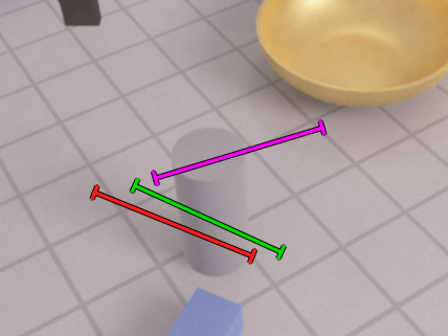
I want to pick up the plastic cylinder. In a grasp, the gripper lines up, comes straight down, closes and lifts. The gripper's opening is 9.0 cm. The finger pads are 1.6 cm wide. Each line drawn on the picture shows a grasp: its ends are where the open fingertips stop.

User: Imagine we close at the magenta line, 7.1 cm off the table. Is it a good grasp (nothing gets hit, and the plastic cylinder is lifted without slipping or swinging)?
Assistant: Yes.
